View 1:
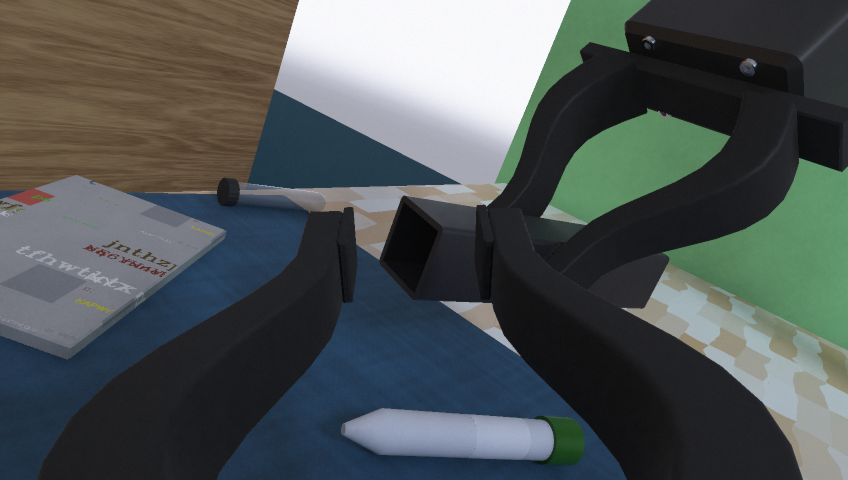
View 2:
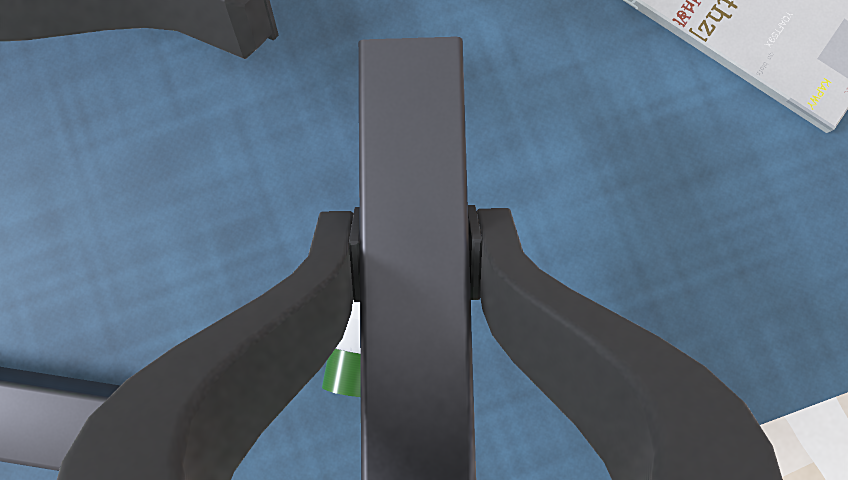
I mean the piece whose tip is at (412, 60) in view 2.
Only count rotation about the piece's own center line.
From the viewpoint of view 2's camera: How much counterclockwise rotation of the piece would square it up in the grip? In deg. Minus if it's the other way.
-2
